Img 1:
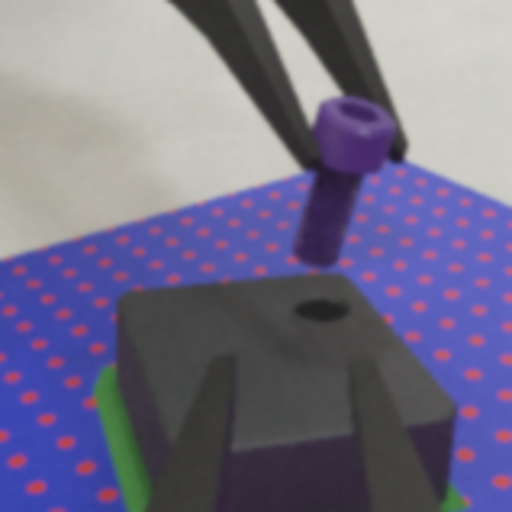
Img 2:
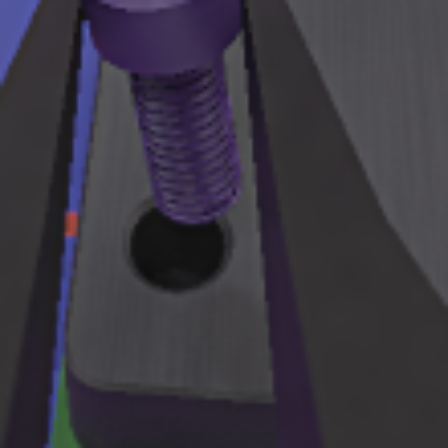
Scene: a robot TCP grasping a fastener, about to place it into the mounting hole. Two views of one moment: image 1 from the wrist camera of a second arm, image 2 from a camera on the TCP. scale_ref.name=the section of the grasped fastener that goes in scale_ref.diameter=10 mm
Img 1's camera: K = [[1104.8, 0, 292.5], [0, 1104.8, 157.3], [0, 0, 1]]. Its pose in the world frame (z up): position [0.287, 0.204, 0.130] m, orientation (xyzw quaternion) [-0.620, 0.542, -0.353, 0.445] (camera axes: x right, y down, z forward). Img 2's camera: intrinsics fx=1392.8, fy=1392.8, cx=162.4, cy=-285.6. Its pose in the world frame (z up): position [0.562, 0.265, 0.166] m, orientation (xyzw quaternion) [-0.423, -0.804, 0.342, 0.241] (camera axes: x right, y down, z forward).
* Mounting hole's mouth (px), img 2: (177, 240)
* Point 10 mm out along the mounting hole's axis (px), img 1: (323, 262)
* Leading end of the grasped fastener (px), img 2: (197, 188)
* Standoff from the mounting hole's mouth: 11.6 mm
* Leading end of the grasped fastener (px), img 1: (313, 256)
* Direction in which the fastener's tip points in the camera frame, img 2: [0.14, 0.87, 0.48]
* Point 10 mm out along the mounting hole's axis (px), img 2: (178, 192)
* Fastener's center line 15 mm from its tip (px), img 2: (178, 85)
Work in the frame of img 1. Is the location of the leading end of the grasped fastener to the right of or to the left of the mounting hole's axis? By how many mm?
Left, 2.1 mm
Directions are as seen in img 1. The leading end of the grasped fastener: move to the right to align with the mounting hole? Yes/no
Yes
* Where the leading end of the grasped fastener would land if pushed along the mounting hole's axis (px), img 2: (196, 244)
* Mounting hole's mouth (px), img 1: (320, 307)
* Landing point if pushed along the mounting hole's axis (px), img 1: (310, 307)
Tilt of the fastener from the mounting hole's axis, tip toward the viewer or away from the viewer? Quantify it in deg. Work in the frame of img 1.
Away, 7 deg
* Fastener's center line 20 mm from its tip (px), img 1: (340, 170)
